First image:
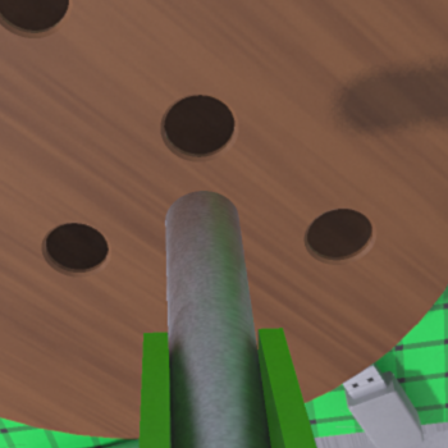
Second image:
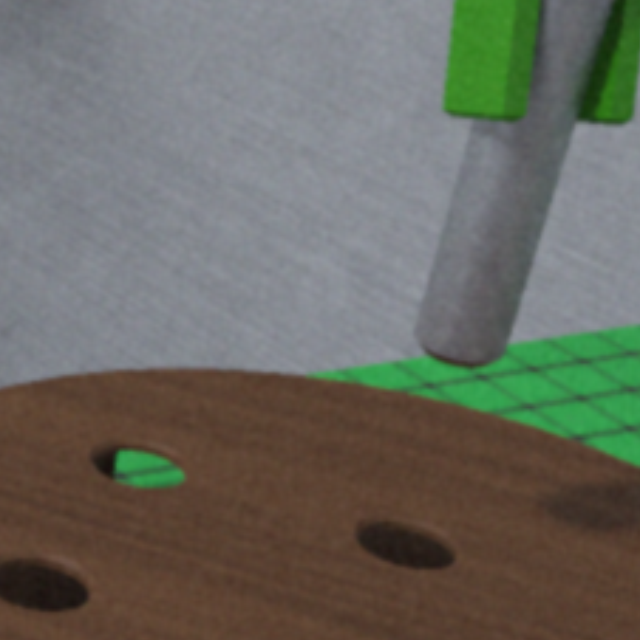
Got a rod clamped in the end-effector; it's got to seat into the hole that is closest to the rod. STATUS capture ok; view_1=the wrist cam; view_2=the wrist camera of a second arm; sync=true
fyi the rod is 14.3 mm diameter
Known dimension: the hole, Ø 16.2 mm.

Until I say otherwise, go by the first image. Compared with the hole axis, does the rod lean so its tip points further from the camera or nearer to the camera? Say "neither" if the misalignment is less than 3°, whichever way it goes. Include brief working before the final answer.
If it were straight, the rod would be seen about 36° from end-on
It's seen about 36° from end-on
Its tail end leans 36 - 36 = 0°
Final answer: neither
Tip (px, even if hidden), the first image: (201, 215)
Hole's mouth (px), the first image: (199, 128)
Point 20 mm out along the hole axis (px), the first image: (200, 177)
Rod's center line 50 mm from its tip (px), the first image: (217, 409)
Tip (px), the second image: (455, 354)
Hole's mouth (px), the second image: (407, 541)
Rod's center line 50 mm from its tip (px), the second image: (547, 43)
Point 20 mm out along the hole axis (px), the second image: (435, 434)
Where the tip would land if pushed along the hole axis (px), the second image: (407, 540)
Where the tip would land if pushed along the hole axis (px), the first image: (200, 127)
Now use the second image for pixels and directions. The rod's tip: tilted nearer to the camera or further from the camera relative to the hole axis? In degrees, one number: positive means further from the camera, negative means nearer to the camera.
-1
